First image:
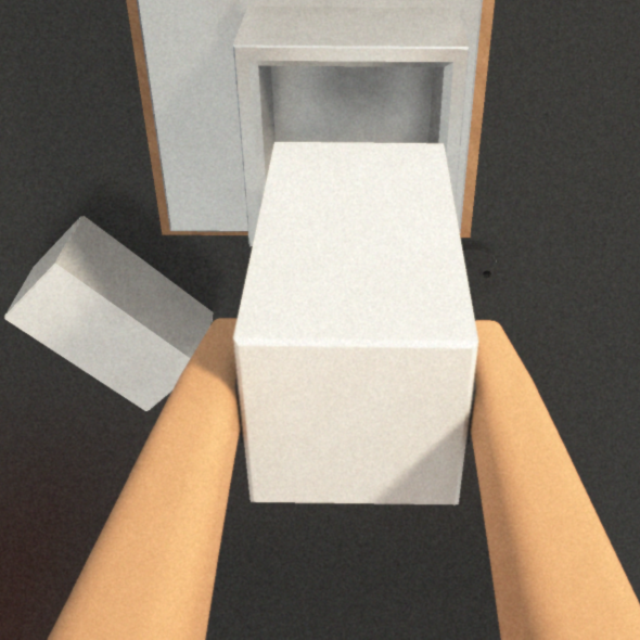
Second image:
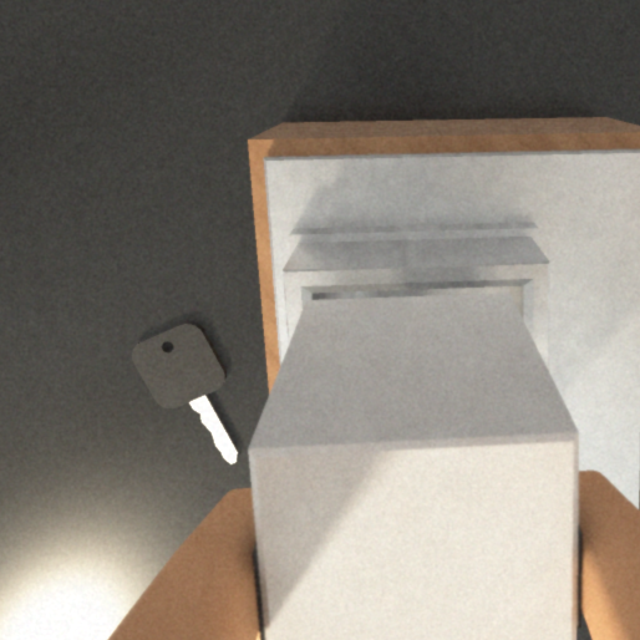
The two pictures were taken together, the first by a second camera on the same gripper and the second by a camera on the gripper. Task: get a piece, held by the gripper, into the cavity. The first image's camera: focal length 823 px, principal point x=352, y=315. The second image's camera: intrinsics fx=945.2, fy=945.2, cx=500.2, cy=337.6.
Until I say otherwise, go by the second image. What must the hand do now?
Shift the piece 7 mm further from the camera. Then slide it straight in.
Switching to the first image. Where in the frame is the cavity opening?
x=350, y=155
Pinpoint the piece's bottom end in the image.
x=358, y=214
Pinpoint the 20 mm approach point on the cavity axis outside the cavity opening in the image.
x=349, y=191
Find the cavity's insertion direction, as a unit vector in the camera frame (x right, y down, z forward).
[0.01, -0.59, 0.80]
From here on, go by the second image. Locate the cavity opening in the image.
x=422, y=392
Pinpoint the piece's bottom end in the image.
x=412, y=390
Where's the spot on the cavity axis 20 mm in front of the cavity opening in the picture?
x=424, y=425
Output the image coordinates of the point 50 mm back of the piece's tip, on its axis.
x=418, y=500
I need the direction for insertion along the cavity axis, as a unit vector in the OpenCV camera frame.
[-0.10, -0.28, 0.96]
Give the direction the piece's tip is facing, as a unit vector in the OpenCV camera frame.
[-0.10, -0.27, 0.96]
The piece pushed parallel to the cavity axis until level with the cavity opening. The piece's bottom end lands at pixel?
x=411, y=362
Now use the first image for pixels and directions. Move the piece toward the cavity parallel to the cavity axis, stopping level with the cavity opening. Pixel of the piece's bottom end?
x=358, y=179
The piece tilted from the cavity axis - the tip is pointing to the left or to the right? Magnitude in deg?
Right, 0.2°
